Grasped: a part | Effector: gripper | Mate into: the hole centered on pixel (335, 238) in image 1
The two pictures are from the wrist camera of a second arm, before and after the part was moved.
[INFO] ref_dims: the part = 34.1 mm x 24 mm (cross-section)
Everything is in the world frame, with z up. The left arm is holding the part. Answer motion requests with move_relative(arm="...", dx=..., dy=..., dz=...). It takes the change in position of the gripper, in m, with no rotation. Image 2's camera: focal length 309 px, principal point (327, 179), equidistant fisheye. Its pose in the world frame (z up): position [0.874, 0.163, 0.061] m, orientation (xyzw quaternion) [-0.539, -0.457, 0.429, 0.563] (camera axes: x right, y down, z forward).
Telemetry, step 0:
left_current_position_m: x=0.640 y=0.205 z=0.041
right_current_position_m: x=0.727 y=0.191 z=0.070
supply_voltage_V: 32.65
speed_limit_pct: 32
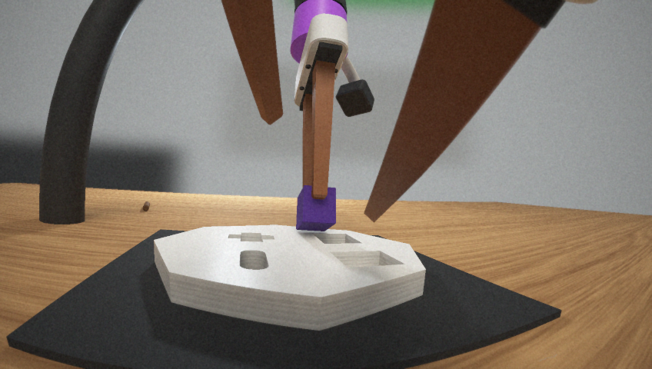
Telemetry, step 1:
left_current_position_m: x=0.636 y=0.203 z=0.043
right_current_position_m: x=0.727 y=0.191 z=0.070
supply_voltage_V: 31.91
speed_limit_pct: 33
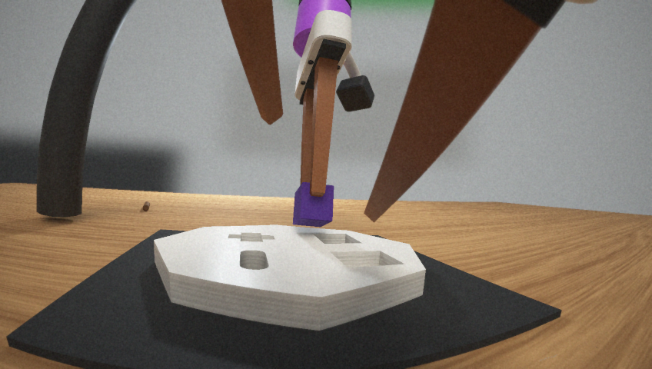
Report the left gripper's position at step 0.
x=0.640 y=0.205 z=0.041

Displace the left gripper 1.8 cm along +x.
move_relative(arm="left", dx=0.018, dy=0.000, dz=0.000)

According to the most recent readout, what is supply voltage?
31.91 V
